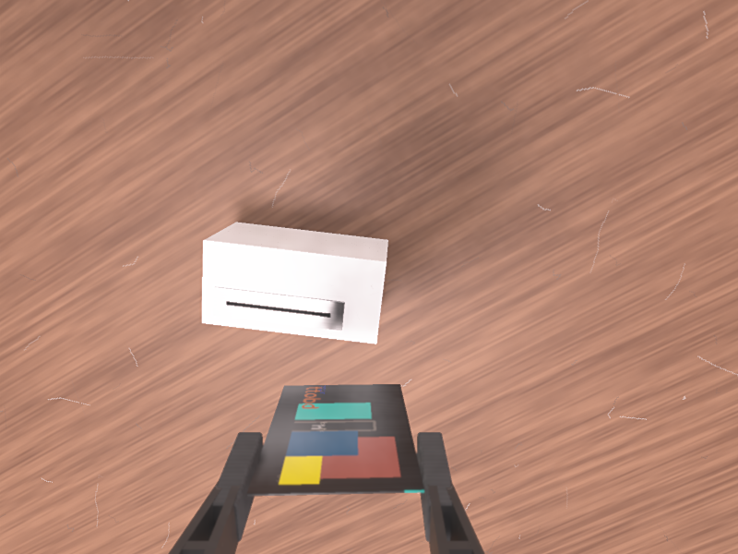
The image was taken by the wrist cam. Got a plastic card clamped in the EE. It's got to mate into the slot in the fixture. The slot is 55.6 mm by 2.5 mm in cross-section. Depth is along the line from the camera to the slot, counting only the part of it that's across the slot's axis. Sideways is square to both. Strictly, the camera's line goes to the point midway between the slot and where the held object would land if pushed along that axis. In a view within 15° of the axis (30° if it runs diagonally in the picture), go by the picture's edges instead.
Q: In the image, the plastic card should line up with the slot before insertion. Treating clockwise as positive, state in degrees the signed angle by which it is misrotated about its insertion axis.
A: -6°
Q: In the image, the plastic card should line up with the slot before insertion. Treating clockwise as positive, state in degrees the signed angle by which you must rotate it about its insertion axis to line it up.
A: +6°
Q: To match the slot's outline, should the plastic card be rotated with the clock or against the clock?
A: with
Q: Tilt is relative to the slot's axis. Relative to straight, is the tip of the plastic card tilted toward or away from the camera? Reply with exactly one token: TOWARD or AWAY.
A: AWAY
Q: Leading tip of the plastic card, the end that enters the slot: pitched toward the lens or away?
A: Away
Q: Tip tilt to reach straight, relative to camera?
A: 7° toward the camera.
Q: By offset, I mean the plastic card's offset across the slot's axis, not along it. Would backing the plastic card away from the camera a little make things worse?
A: Yes
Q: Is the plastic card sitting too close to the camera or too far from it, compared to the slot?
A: Too far
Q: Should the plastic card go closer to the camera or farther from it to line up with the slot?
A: Closer
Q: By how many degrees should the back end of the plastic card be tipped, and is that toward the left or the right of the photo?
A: 2°, toward the left.
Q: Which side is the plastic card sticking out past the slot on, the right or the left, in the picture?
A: right
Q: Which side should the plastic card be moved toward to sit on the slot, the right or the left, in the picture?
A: left
